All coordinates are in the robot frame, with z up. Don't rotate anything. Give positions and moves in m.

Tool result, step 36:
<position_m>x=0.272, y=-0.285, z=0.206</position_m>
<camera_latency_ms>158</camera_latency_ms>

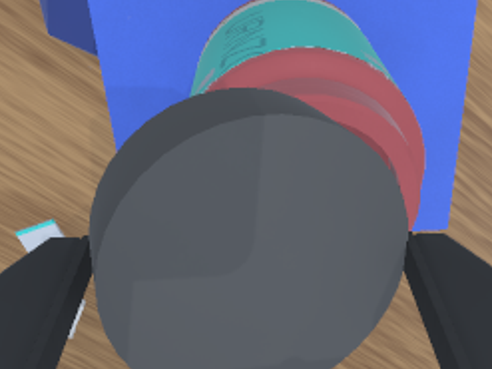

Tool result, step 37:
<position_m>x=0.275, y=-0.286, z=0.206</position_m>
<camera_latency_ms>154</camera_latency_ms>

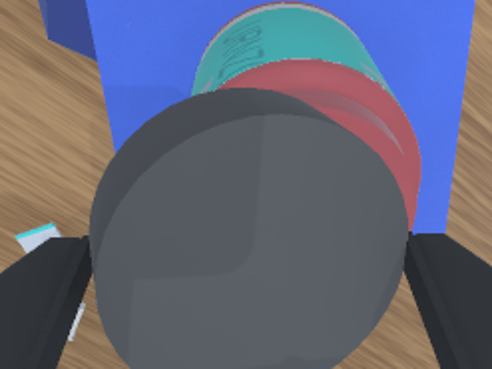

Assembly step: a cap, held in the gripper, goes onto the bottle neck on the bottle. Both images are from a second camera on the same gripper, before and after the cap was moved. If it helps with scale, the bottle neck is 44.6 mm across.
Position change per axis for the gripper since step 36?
x=0.003, y=-0.001, z=0.000
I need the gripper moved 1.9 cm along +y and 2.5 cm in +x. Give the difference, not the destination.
x=0.025, y=0.019, z=0.000
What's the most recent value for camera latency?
154 ms
